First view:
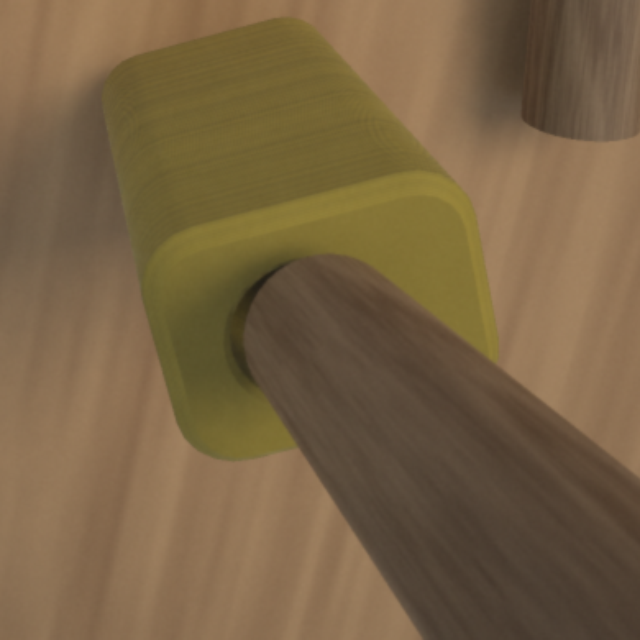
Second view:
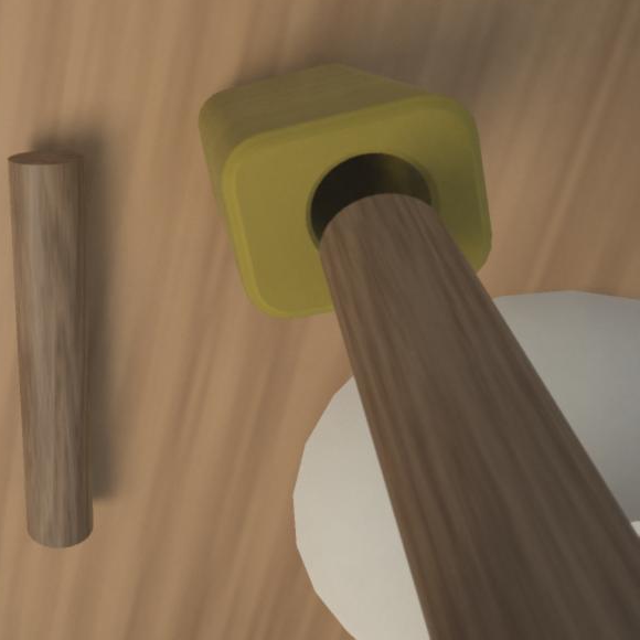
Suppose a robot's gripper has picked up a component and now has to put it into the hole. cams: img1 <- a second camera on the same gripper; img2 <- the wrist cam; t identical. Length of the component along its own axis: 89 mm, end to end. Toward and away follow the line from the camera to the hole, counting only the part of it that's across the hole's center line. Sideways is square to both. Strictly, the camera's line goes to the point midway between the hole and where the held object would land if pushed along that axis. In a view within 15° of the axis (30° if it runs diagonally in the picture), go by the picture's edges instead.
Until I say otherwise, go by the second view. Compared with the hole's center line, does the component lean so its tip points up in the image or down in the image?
Up

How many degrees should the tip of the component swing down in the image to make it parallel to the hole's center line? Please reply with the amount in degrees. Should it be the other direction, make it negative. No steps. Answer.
12

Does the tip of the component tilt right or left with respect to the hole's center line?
Right

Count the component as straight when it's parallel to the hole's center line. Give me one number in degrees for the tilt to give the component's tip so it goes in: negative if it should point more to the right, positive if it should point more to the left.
+2°

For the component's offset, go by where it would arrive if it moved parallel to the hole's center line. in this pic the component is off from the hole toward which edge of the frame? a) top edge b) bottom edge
b
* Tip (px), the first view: (326, 336)
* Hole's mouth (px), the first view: (310, 335)
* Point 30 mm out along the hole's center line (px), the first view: (413, 558)
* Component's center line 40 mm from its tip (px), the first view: (539, 570)
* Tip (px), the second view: (382, 248)
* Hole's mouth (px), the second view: (372, 211)
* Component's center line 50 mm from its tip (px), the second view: (539, 604)
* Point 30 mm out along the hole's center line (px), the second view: (459, 293)
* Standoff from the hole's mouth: 5.5 mm
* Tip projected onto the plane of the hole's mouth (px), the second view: (370, 235)
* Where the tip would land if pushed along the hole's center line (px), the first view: (311, 305)
